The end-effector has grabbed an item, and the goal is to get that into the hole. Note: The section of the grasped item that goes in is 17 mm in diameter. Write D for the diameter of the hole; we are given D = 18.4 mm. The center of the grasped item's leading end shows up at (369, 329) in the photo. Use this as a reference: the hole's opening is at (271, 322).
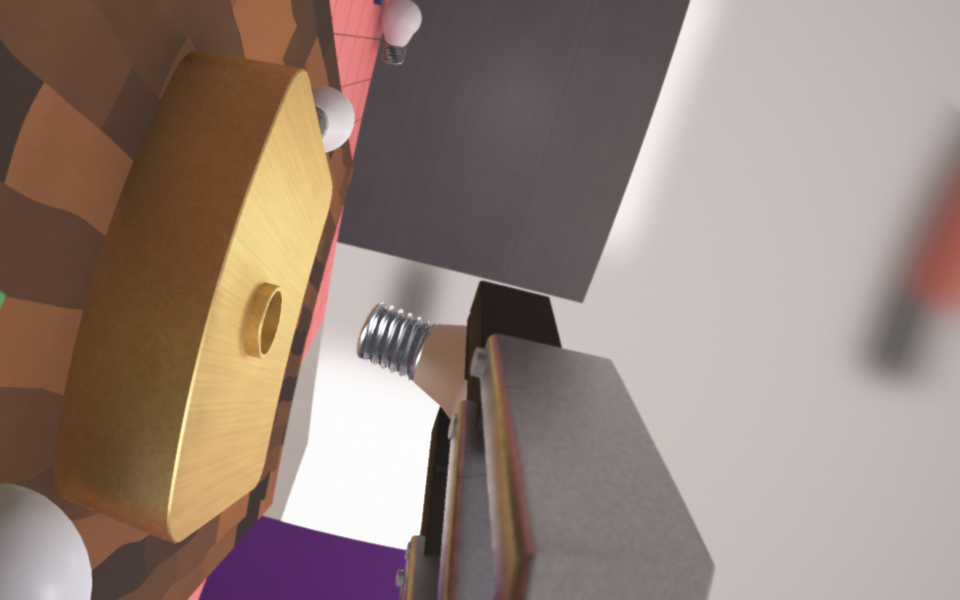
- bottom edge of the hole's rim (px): (264, 354)
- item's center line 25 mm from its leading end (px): (454, 365)
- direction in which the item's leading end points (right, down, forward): [-0.93, -0.36, 0.11]
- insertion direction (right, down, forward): [-0.96, -0.24, -0.13]
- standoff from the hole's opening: 28.0 mm
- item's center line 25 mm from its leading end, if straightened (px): (459, 351)
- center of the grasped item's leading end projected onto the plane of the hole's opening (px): (272, 305)
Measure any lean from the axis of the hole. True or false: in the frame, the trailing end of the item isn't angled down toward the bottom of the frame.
False
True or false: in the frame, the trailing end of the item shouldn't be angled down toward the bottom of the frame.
True
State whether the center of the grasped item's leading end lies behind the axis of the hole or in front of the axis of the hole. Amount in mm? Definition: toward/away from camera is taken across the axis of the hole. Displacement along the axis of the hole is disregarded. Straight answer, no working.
in front, 3.6 mm
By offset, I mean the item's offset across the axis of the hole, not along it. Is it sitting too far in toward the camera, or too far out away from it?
Too far in toward the camera
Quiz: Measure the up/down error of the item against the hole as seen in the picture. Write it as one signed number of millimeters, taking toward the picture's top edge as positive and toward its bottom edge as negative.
+4.7 mm
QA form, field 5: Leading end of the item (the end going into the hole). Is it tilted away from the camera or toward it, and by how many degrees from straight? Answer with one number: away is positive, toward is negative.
12.8°
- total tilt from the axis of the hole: 15.6°
